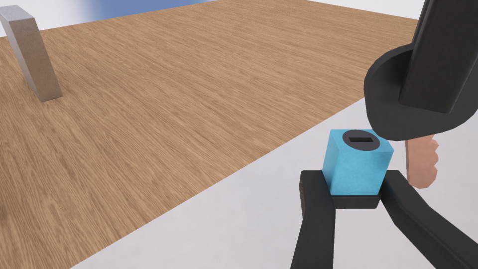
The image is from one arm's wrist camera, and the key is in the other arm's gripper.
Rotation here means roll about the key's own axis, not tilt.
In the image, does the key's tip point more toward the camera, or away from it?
Away
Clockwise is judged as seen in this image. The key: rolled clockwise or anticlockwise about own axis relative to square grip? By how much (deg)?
Anticlockwise, 22°
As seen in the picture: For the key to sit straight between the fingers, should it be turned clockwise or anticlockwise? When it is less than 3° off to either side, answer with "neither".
Clockwise
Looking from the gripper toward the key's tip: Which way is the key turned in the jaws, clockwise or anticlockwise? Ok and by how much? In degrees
Anticlockwise, 22°
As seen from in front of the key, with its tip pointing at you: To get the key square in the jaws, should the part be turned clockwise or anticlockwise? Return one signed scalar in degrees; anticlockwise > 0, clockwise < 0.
22
